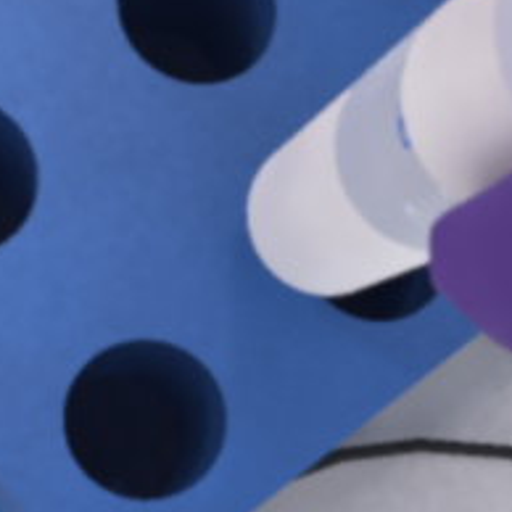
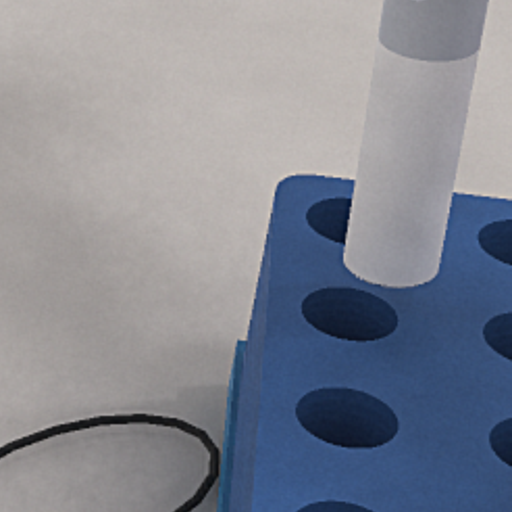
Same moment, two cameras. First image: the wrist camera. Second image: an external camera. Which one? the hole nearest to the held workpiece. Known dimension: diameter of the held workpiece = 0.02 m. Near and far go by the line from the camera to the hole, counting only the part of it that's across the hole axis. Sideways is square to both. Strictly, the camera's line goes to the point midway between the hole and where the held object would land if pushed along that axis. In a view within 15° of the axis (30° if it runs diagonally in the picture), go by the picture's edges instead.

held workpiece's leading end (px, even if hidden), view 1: (325, 216)
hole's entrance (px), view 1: (377, 244)
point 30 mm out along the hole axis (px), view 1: (432, 204)
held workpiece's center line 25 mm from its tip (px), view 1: (367, 191)
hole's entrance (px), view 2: (349, 313)
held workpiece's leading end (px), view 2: (389, 266)
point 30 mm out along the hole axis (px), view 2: (374, 201)
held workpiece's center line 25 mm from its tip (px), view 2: (406, 168)
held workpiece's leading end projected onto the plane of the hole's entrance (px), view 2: (381, 302)
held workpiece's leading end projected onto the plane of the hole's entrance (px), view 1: (310, 230)

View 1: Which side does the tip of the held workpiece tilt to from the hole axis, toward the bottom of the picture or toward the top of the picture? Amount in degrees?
3 deg up

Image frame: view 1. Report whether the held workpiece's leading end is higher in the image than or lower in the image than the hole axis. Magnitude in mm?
1.5 mm higher

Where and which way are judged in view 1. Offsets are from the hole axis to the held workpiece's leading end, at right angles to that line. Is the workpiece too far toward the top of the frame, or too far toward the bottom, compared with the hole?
Too far toward the top

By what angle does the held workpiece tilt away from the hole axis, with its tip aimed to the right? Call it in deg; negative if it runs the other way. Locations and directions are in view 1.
0

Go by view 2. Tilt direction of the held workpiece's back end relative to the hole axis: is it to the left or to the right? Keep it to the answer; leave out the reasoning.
left
